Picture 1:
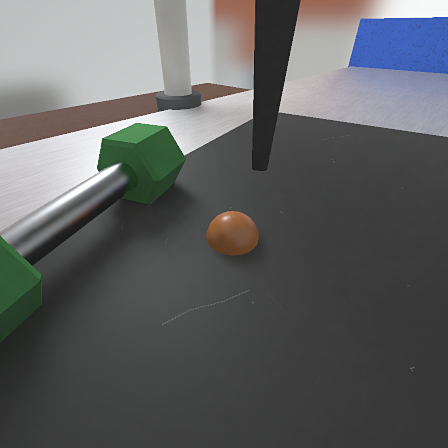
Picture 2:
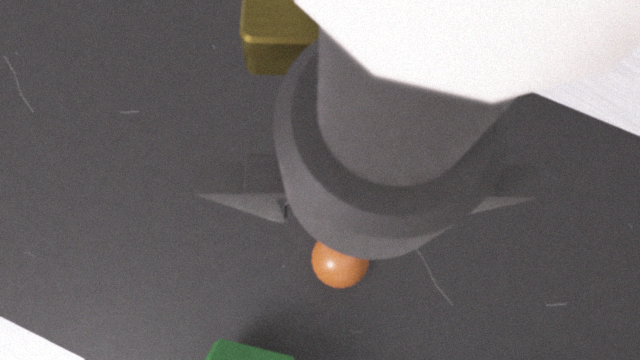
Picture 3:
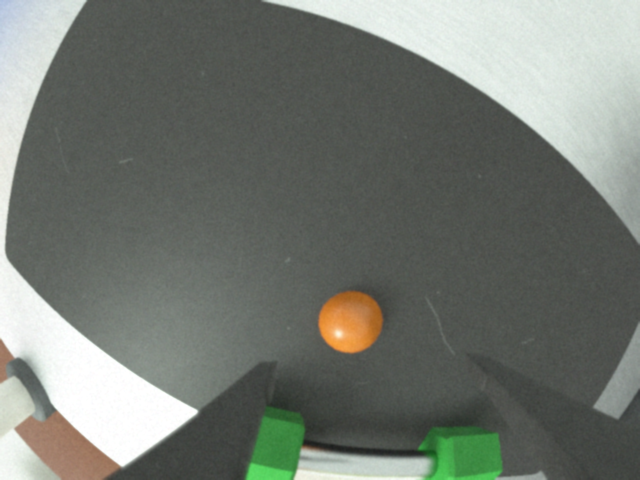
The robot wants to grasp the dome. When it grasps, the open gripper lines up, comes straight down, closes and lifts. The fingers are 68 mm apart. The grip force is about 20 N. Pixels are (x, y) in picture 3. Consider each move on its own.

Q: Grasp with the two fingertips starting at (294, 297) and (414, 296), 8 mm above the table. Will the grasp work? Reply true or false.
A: false

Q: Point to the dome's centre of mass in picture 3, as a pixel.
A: (351, 326)

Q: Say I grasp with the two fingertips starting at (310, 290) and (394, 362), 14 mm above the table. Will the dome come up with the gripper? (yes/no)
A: no
